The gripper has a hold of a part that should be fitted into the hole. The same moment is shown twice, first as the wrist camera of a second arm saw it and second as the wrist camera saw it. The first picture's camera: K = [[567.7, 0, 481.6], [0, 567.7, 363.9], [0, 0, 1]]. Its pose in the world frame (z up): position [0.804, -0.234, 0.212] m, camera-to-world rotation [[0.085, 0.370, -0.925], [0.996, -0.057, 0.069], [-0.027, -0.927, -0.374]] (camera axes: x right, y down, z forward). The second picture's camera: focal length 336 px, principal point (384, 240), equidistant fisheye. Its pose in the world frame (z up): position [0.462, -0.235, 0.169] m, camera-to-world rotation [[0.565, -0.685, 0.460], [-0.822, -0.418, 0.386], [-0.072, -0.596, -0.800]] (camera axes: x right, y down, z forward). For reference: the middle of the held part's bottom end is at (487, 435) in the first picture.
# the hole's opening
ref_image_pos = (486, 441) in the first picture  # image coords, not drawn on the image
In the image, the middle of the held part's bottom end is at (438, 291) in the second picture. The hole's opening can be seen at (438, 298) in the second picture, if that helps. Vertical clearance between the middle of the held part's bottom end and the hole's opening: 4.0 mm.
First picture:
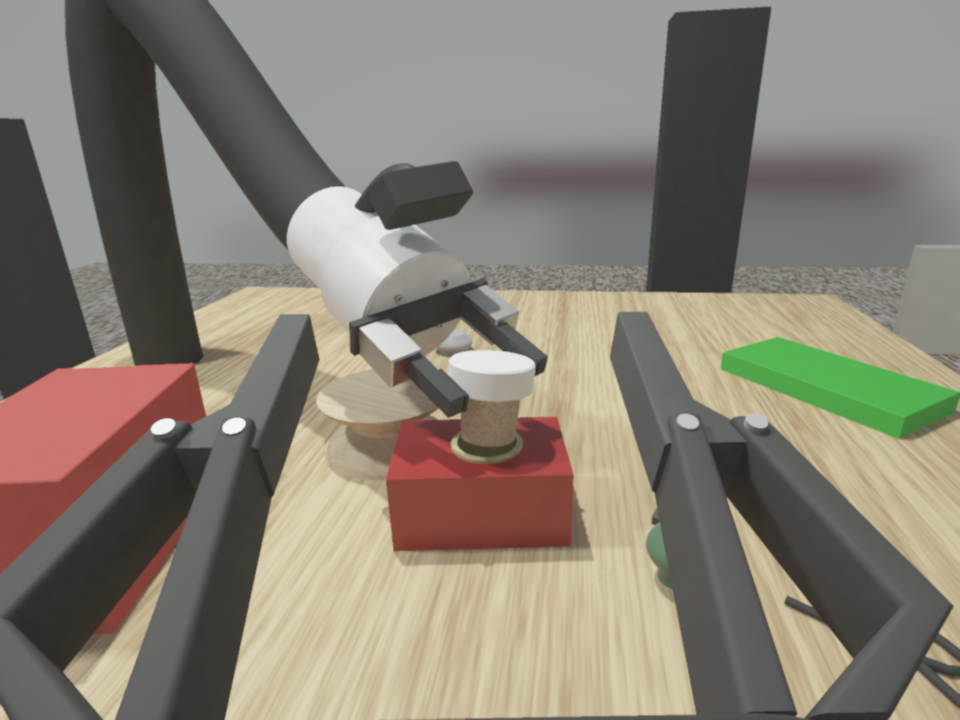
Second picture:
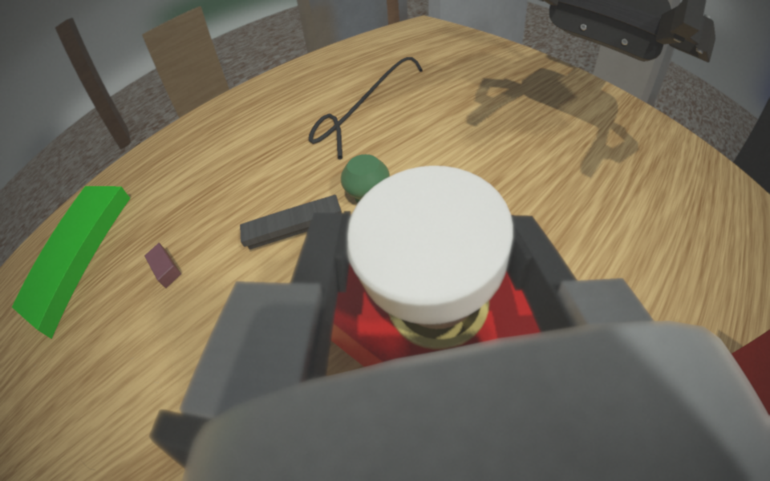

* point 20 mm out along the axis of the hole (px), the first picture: (485, 410)
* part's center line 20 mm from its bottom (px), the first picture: (489, 402)
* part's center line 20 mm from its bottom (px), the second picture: (434, 266)
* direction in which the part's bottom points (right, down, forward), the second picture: [0.21, 0.55, 0.81]
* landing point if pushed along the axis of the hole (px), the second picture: (438, 296)
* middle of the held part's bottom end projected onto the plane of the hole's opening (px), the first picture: (488, 442)

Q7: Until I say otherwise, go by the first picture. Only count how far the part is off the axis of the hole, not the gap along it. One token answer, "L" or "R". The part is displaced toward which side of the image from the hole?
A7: R

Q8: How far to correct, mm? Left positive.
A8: 1 mm

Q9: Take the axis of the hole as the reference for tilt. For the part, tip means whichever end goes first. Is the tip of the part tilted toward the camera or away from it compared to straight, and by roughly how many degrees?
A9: Toward the camera, 7.0°

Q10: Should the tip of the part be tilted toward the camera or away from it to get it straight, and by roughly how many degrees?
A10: Away from the camera, 7.0°

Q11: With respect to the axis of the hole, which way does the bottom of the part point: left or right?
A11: left

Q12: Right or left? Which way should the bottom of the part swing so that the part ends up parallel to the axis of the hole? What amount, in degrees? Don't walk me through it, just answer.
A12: 4.6° right

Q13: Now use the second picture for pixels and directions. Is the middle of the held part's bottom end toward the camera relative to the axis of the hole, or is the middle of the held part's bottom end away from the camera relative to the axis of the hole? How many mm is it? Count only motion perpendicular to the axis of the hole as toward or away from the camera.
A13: 1 mm away

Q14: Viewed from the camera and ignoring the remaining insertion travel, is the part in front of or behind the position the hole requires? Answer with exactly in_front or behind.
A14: behind
